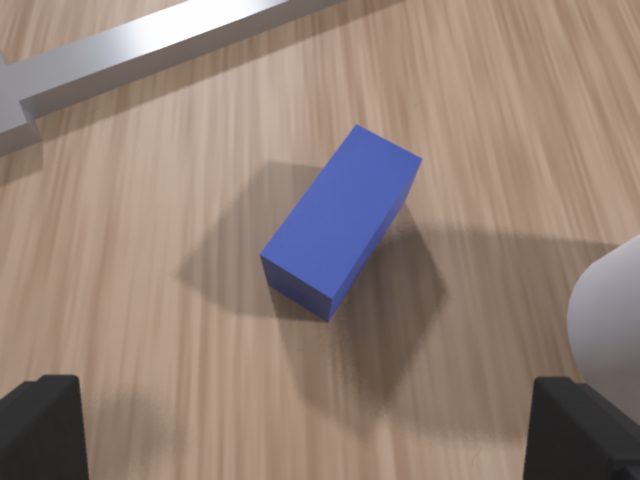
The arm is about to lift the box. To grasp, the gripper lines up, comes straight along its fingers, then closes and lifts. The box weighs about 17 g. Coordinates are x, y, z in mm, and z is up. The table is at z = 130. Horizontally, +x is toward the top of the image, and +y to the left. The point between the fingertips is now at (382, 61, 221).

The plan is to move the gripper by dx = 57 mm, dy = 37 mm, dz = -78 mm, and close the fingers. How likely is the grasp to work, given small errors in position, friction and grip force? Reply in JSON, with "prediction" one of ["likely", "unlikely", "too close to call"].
{"prediction": "unlikely"}

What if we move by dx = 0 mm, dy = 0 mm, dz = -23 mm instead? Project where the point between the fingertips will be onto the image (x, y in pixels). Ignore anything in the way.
(308, 432)

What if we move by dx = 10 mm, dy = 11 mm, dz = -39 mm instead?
(270, 391)

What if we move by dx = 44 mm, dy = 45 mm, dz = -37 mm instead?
(158, 272)

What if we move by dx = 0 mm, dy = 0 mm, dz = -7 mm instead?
(308, 431)

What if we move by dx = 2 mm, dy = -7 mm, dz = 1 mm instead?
(346, 416)
